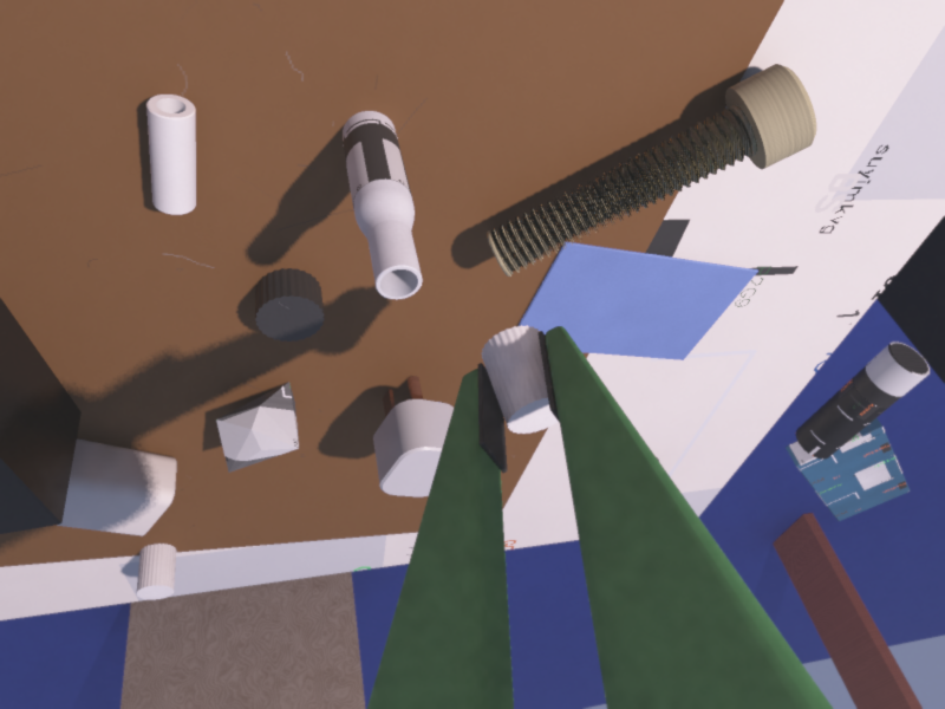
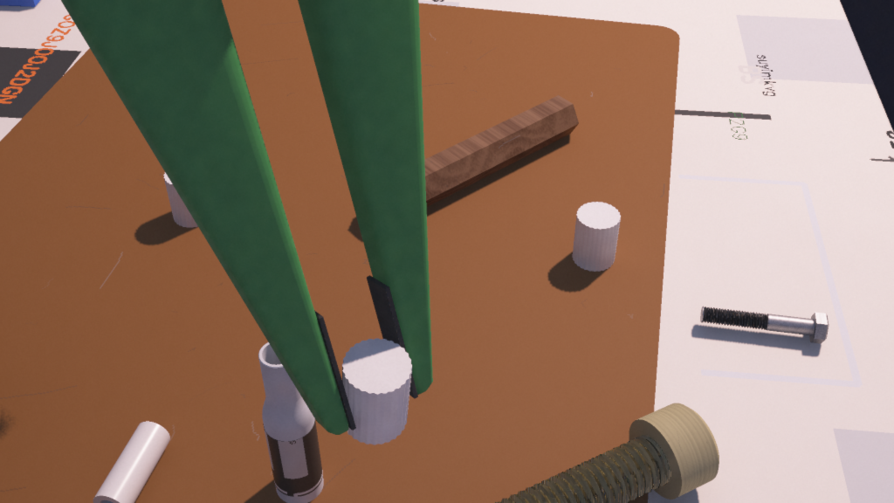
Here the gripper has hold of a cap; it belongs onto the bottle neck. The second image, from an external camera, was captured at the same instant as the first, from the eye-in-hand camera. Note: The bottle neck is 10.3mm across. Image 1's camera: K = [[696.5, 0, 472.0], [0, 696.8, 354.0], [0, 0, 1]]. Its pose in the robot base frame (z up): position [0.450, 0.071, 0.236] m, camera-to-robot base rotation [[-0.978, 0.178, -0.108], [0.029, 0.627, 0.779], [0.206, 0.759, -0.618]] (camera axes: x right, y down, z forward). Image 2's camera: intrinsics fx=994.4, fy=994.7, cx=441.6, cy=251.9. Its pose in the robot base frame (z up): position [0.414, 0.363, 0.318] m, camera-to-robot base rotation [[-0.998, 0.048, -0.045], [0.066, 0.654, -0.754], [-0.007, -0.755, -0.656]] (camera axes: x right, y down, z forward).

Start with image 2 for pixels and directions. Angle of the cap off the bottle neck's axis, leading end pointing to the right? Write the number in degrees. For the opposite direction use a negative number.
-4

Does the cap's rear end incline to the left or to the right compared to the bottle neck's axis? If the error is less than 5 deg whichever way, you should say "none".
none

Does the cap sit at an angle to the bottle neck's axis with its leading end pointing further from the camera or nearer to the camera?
further

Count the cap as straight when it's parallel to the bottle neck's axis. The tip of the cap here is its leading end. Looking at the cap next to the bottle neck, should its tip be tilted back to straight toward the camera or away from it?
Its tip should be tilted back toward the camera.

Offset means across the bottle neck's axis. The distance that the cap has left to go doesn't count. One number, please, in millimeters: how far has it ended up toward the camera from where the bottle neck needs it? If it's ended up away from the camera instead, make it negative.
+28.3 mm

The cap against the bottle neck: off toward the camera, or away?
toward the camera
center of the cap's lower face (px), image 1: (511, 345)
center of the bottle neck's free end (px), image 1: (399, 283)
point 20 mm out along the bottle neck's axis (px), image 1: (413, 352)
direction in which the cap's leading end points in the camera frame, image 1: [-0.29, -0.80, 0.53]
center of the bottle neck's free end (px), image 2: (277, 353)
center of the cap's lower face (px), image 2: (374, 416)
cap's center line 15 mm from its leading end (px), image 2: (376, 380)
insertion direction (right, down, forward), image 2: [0.01, 0.76, 0.66]
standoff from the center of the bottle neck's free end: 2.5 mm
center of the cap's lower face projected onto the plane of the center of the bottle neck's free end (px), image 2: (374, 423)
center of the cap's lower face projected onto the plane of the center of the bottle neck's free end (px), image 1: (509, 338)

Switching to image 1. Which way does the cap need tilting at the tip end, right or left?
Right

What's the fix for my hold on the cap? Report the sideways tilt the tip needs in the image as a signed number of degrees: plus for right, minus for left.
4°

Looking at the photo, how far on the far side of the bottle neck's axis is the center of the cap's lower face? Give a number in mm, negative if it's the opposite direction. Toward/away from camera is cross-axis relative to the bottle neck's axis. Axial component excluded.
28.6

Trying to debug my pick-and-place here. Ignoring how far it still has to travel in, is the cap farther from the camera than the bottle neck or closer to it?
Farther
